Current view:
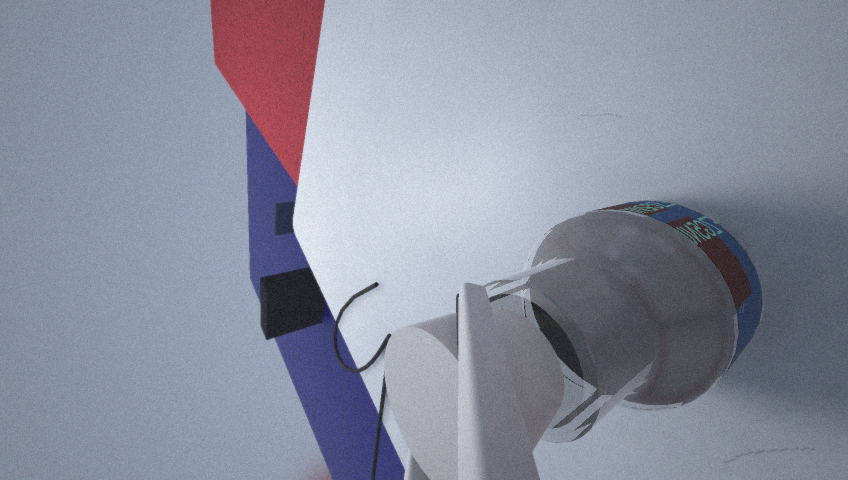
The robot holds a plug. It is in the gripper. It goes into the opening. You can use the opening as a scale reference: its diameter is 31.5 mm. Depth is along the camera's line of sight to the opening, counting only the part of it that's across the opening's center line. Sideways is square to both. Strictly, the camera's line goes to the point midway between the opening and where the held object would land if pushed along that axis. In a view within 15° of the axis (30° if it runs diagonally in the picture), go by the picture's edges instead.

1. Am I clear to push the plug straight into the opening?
Yes. It's lined up and straight, so push it straight in.
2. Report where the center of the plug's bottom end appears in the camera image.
(513, 363)
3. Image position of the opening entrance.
(519, 359)
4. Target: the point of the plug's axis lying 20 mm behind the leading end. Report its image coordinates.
(447, 401)
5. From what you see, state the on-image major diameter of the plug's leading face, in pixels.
122 px
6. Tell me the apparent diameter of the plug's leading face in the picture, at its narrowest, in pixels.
76 px
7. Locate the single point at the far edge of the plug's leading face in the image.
(483, 380)
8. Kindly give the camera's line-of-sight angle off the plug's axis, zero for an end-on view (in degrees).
48°
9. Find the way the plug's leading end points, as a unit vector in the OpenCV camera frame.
[0.79, -0.17, 0.59]
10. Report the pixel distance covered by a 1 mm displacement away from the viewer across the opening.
2.9
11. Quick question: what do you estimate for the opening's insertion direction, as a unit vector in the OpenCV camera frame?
[0.79, -0.17, 0.59]
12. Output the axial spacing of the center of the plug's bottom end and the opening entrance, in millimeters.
2 mm
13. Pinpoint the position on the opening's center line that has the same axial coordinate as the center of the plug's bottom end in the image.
(512, 363)
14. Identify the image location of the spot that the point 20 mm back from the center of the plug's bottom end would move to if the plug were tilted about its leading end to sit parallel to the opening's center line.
(447, 401)
